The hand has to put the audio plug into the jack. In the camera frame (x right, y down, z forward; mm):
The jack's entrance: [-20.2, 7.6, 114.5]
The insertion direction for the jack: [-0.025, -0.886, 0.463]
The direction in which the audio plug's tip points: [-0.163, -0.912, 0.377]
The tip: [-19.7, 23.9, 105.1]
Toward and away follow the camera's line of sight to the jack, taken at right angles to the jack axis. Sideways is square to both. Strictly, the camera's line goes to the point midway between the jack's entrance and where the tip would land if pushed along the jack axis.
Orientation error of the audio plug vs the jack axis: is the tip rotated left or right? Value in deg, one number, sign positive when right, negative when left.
-9
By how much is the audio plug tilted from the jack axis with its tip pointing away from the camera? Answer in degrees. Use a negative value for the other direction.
-4
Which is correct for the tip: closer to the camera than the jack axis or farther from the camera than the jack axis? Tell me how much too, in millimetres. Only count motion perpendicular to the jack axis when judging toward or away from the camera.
0.8 mm closer
